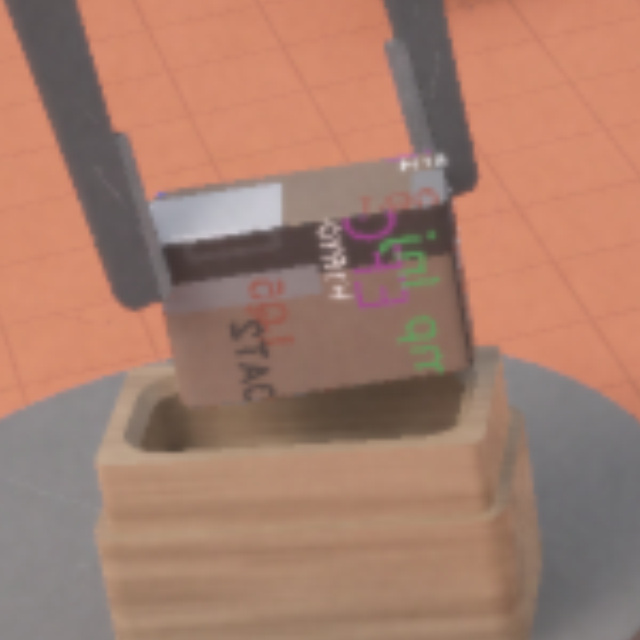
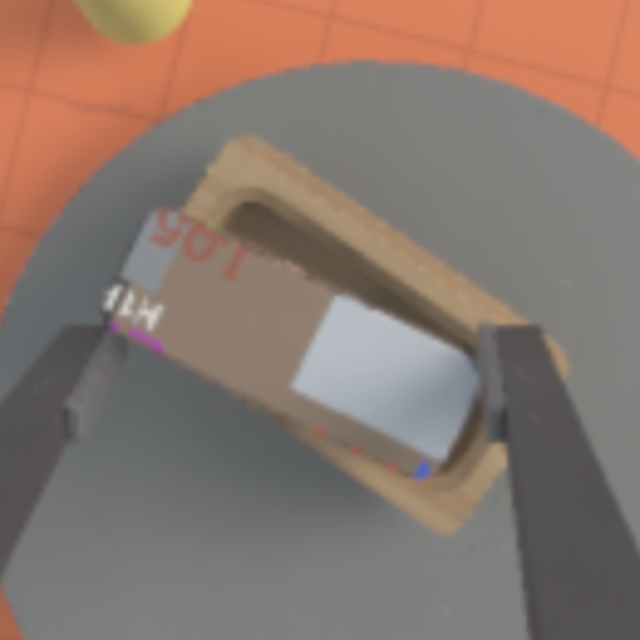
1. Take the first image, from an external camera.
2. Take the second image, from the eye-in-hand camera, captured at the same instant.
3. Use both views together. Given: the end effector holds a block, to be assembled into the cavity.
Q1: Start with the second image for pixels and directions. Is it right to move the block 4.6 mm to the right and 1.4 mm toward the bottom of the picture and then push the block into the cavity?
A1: Not yet. Roll the block 8 degrees clockwise, as seen from its tail end. Then make that move, and slide it straight in.
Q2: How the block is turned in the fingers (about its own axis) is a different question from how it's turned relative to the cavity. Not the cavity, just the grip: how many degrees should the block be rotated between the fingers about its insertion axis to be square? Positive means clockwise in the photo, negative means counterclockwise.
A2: -26°
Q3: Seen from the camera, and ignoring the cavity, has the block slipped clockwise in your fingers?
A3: Yes
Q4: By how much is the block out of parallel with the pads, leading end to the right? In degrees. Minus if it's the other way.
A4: -2
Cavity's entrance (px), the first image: [300, 404]
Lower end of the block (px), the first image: [328, 364]
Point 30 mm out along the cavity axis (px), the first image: [269, 216]
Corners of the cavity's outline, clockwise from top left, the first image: [155, 381], [466, 361], [452, 428], [132, 447]
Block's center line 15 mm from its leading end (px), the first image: [311, 273]
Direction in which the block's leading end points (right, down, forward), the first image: [0.13, 0.87, 0.47]
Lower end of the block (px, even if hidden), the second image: [302, 334]
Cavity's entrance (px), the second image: [340, 341]
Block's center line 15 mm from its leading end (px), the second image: [296, 339]
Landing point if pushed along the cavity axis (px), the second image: [306, 331]
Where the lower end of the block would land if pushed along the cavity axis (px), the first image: [333, 397]
